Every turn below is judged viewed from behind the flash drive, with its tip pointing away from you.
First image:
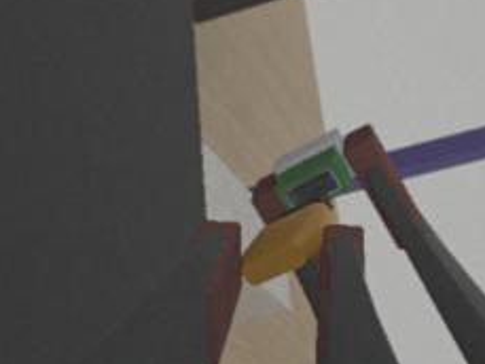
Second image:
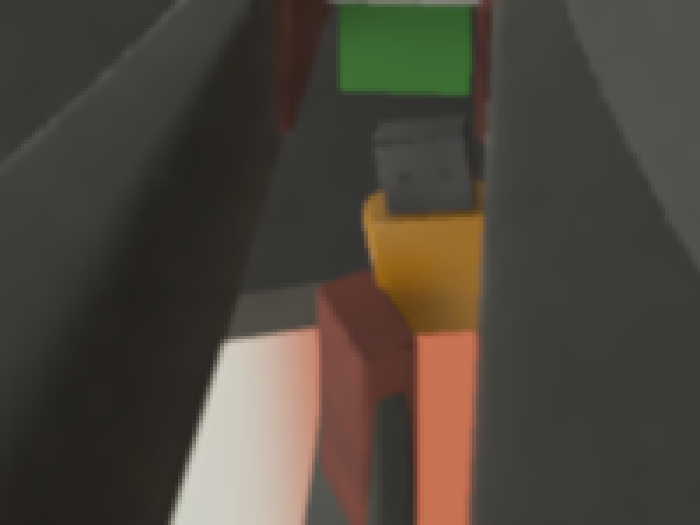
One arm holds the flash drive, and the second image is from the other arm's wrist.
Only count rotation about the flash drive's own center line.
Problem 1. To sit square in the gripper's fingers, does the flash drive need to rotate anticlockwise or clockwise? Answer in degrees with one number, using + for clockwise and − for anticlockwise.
+30
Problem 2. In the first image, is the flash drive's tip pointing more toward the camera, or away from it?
Away
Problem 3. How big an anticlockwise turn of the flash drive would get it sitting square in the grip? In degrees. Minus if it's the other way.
-30
